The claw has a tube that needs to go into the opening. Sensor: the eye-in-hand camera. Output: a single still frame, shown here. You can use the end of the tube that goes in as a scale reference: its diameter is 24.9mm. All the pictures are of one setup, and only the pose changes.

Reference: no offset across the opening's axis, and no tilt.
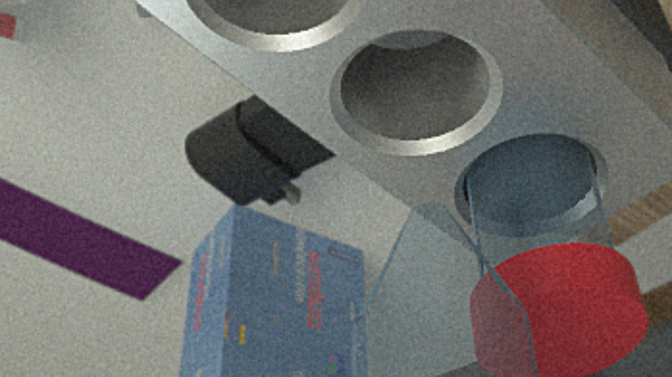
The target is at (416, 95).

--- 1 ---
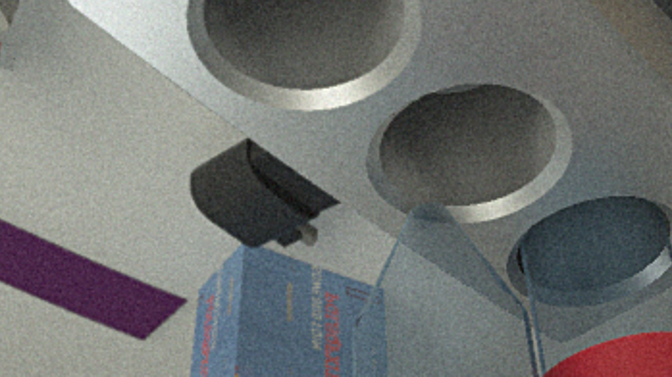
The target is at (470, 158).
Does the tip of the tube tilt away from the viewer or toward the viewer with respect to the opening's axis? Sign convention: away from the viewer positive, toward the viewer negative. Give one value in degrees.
1
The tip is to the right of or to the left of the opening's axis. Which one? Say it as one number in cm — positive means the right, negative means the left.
-0.72
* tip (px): (429, 215)

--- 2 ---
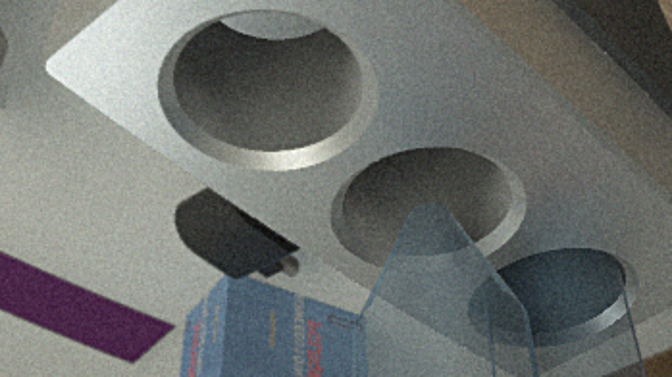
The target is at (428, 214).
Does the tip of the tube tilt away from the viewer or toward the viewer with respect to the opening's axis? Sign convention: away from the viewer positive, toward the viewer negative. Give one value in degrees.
0
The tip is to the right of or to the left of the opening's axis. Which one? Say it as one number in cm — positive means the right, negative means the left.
0.00
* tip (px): (429, 215)

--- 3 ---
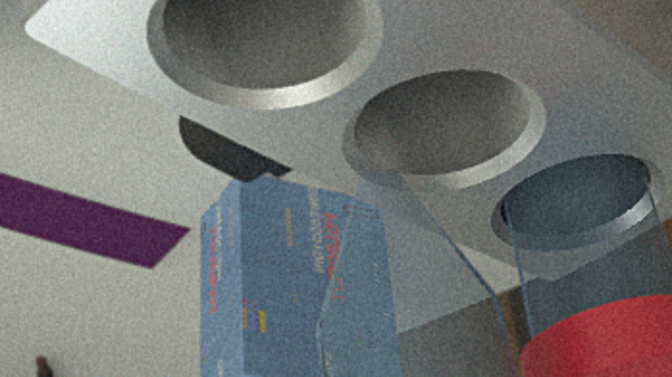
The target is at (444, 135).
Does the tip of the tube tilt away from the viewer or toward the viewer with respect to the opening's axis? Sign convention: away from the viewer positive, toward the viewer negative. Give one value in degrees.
-5
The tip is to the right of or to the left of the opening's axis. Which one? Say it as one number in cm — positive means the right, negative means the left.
-1.05
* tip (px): (379, 179)

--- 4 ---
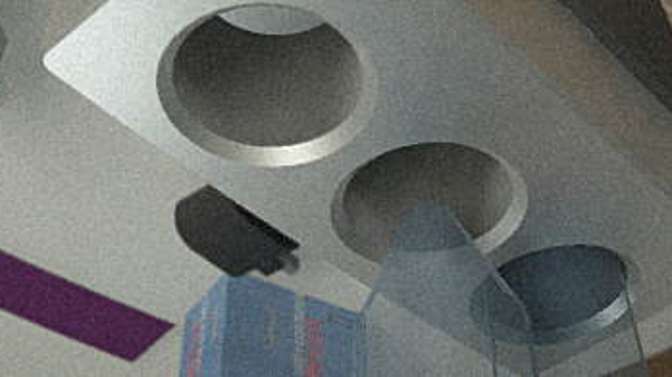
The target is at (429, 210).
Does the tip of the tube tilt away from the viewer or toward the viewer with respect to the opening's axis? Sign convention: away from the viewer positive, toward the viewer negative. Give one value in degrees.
0
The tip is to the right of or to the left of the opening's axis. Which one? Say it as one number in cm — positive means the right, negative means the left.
-0.01
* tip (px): (429, 214)

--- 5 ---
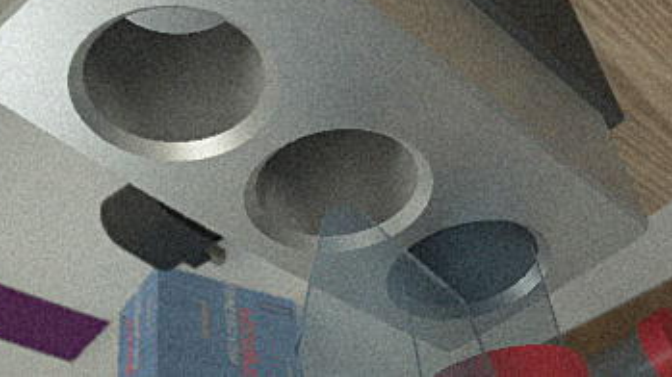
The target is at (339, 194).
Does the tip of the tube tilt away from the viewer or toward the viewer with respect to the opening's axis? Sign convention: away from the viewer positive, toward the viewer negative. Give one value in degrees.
-2
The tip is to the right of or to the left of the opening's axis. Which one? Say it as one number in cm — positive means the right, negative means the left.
-0.01
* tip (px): (342, 218)

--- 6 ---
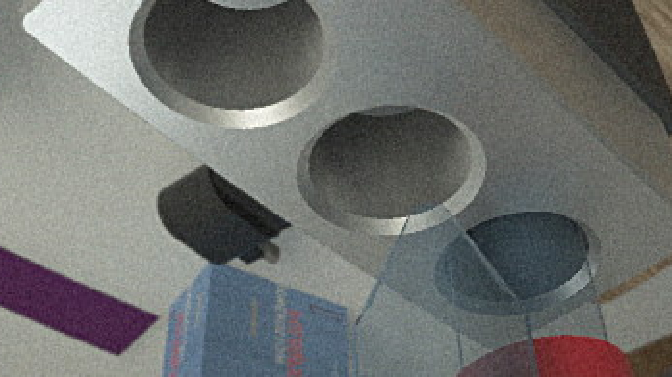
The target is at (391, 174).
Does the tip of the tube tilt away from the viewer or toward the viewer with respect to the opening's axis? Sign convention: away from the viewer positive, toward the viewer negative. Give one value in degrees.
-1
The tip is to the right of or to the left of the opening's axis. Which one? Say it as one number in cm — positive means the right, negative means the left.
0.53
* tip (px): (429, 215)

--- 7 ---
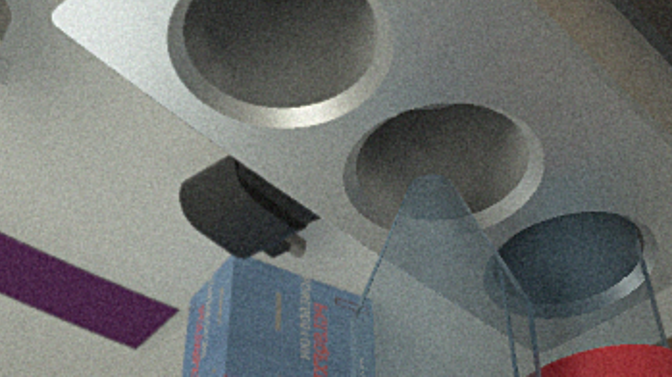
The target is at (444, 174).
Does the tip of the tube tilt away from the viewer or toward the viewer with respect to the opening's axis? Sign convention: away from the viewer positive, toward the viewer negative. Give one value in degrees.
-10
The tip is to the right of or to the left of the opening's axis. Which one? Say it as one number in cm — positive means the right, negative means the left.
-0.23
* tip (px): (430, 185)
